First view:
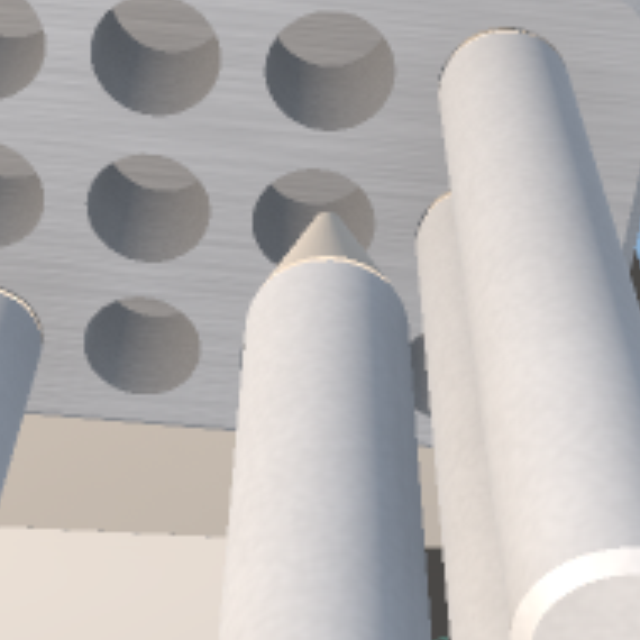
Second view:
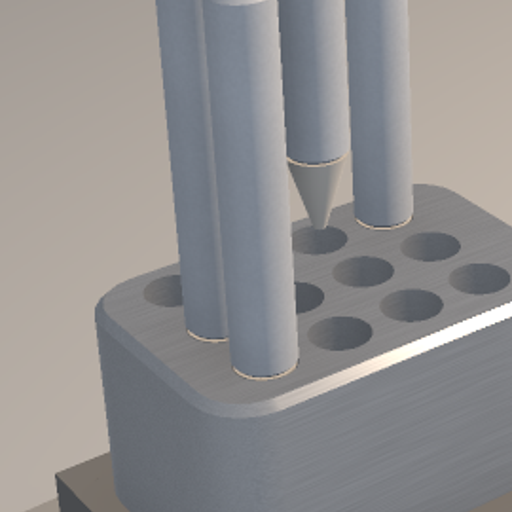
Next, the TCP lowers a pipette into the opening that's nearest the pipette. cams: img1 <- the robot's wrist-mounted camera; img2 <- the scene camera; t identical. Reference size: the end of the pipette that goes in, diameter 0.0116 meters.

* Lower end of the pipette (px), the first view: (327, 224)
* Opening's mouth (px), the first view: (330, 72)
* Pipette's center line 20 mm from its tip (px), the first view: (326, 358)
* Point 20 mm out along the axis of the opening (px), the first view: (329, 171)
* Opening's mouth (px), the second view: (340, 333)
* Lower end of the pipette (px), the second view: (319, 226)
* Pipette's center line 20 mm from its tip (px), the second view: (314, 127)
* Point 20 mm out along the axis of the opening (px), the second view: (335, 238)
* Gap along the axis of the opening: 21 mm
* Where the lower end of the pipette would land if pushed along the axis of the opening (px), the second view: (324, 323)
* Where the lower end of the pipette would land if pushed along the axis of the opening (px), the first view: (328, 117)
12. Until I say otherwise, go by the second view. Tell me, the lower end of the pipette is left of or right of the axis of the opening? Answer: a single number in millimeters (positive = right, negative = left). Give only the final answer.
-3
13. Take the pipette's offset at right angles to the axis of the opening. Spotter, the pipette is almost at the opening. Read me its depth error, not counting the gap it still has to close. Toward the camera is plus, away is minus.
-4 mm
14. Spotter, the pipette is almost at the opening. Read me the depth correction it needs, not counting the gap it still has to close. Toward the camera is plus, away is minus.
+4 mm
